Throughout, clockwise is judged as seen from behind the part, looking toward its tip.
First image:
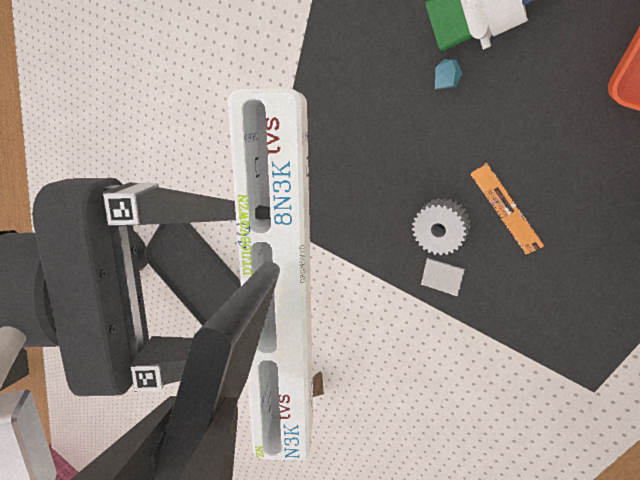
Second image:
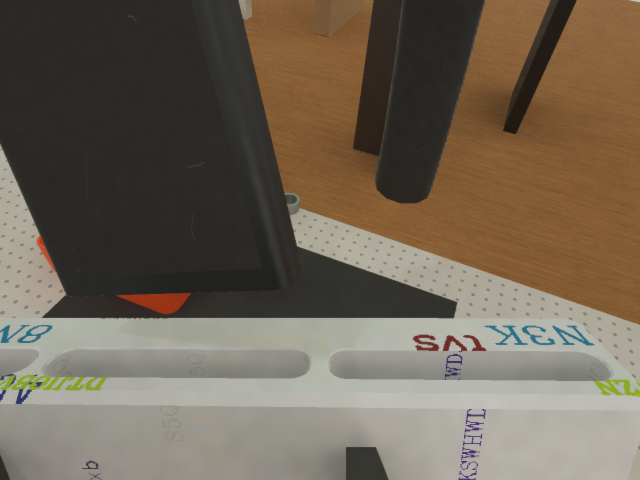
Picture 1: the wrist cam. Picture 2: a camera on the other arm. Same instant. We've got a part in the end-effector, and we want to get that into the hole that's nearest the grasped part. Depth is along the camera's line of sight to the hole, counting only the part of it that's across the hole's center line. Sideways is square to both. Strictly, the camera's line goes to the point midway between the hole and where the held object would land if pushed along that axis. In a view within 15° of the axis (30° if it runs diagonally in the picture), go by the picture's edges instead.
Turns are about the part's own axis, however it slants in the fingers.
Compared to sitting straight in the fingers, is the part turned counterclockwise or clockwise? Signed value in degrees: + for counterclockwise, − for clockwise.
-17
